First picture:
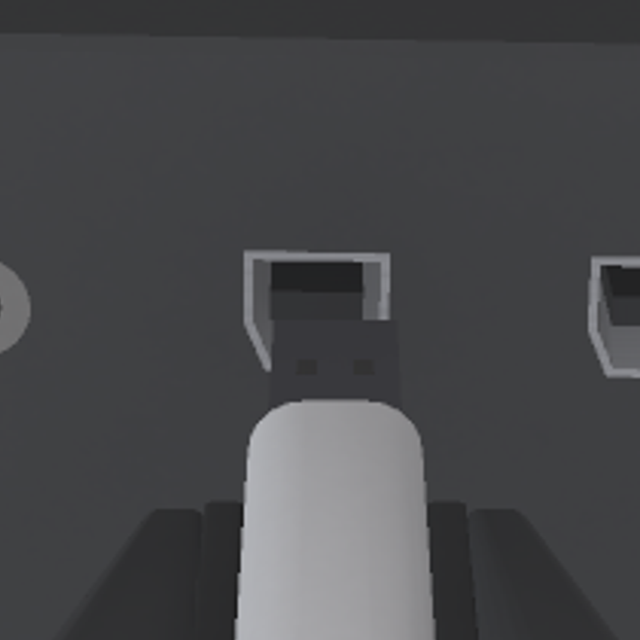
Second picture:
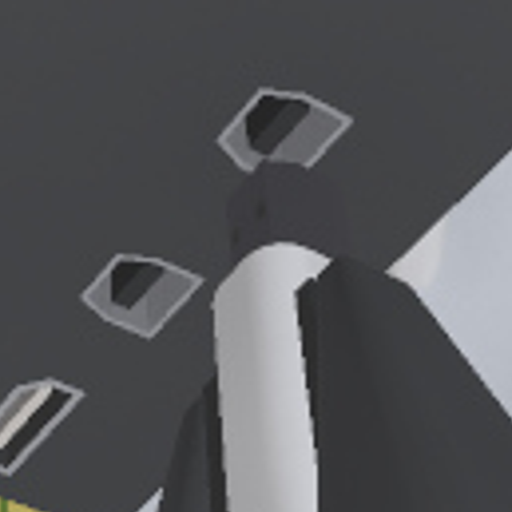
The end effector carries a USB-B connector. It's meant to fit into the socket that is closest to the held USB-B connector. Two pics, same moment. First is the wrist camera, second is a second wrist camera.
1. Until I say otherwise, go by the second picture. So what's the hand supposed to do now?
Shift the USB-B connector 0.9 mm right and 1.0 mm towards the camera. Then guide it straight in.
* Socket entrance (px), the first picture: (316, 312)
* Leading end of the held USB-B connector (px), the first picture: (335, 367)
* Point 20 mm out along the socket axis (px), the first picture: (312, 491)
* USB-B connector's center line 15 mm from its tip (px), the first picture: (335, 511)
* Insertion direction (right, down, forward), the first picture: [0.00, -0.29, 0.96]
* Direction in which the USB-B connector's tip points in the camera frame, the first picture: [0.00, -0.29, 0.96]
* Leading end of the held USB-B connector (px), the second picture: (278, 194)
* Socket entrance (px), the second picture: (279, 135)
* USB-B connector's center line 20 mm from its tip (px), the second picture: (300, 367)
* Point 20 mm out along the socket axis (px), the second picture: (303, 295)
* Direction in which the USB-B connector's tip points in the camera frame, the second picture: [-0.02, -0.69, 0.73]
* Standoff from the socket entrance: 6.7 mm
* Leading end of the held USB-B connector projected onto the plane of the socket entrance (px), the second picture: (271, 144)
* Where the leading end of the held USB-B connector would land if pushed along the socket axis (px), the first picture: (335, 312)
